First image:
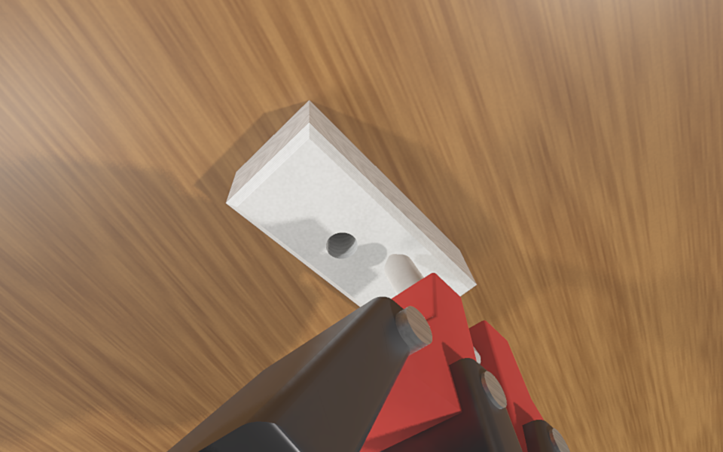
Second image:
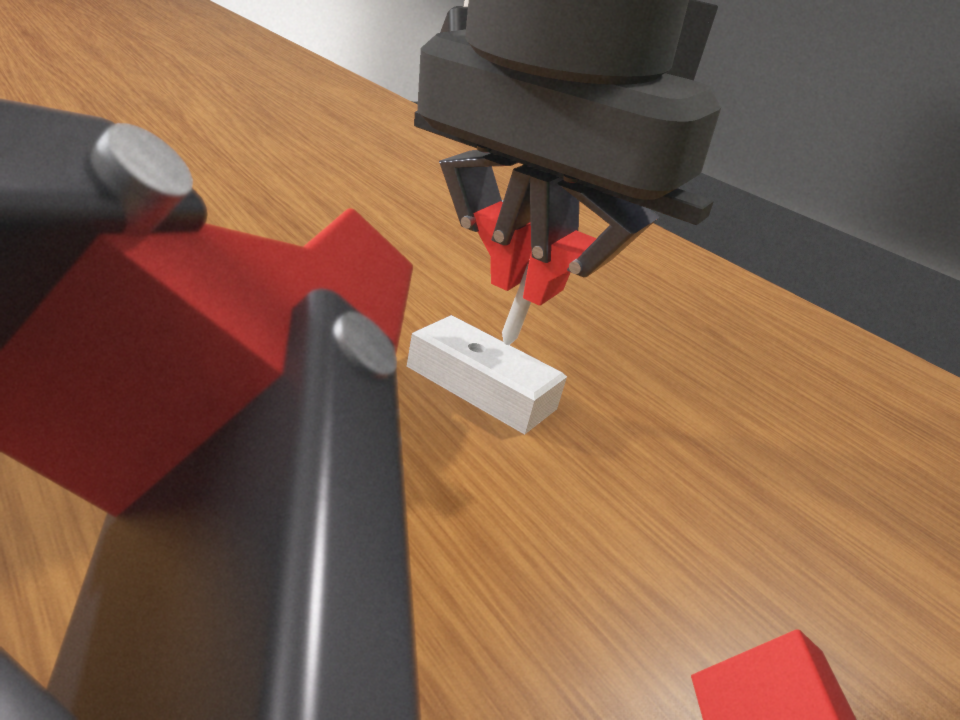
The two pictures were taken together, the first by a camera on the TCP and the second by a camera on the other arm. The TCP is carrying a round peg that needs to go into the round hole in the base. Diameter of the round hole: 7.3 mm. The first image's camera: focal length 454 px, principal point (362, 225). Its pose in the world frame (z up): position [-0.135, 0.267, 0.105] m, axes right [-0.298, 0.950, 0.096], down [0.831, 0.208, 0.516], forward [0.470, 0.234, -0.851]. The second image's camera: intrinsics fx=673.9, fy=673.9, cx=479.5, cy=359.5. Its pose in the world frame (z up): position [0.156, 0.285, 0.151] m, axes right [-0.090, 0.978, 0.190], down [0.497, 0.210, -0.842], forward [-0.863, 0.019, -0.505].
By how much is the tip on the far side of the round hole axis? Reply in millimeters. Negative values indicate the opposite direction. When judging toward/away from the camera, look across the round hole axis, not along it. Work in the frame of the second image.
+2
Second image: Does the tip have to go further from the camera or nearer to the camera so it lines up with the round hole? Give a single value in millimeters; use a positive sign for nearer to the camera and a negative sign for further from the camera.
+2
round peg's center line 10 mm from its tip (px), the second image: (515, 321)
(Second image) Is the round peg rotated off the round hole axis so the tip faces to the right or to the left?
left
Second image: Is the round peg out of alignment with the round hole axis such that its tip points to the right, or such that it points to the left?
left
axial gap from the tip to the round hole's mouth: 4 mm
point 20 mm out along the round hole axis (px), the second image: (486, 303)
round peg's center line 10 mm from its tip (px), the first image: (407, 282)
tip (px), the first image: (392, 258)
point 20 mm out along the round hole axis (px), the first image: (347, 303)
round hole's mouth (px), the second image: (476, 347)
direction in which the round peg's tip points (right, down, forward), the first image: [-0.25, -0.42, 0.87]
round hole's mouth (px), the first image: (341, 245)
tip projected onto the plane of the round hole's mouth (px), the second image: (504, 351)
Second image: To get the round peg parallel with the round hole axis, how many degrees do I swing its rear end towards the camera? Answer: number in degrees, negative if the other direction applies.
+8
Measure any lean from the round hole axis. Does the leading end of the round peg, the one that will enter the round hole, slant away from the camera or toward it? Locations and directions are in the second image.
toward
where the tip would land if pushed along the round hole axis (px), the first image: (390, 249)
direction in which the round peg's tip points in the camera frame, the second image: [-0.32, 0.87, 0.37]
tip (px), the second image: (506, 343)
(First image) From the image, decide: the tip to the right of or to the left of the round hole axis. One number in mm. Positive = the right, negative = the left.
+11
